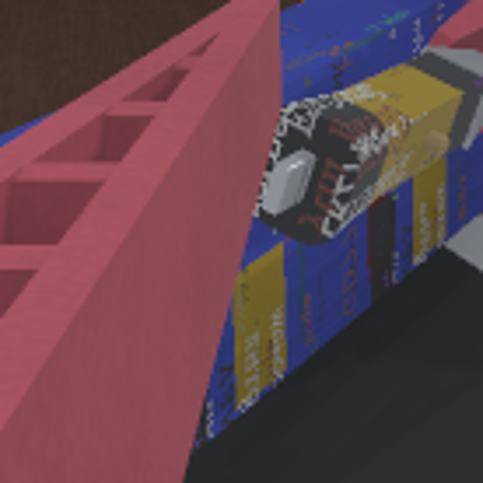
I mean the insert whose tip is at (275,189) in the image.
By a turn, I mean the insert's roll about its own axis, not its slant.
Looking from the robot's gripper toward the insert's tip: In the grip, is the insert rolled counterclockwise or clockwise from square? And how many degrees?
Clockwise, 13°
